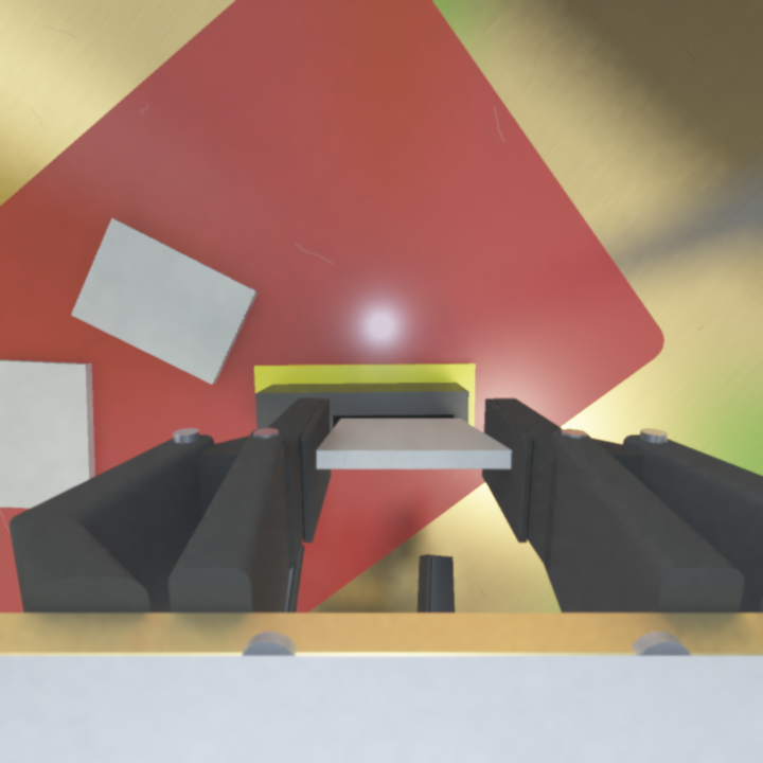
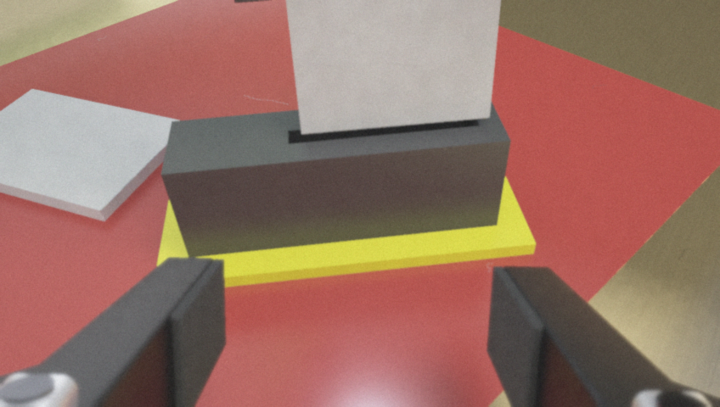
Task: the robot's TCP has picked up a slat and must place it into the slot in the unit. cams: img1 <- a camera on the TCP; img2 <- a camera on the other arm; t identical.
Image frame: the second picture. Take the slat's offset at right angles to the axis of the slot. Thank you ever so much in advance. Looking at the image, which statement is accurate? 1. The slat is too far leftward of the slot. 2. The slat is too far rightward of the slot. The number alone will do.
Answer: 2
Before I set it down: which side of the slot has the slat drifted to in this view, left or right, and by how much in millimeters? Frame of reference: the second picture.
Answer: Right, 2.8 millimeters
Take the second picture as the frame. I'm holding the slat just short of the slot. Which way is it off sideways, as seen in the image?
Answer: Right.
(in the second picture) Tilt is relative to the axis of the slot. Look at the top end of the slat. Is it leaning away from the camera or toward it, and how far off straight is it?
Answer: Away from the camera, 5 degrees
